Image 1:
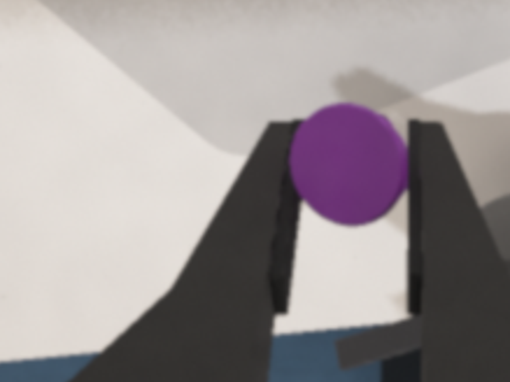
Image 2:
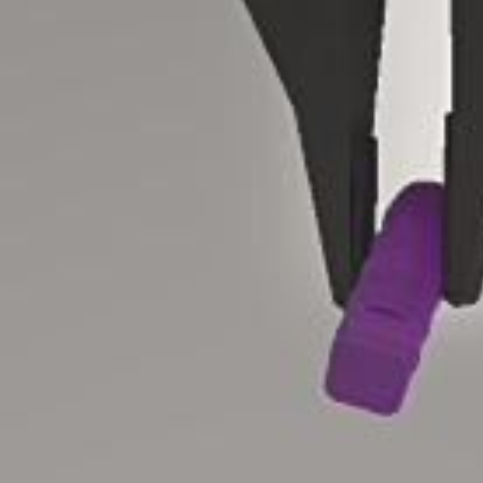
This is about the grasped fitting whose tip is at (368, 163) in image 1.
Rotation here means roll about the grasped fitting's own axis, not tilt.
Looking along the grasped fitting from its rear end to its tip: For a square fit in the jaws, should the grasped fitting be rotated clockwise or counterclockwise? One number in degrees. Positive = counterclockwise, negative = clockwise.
-26
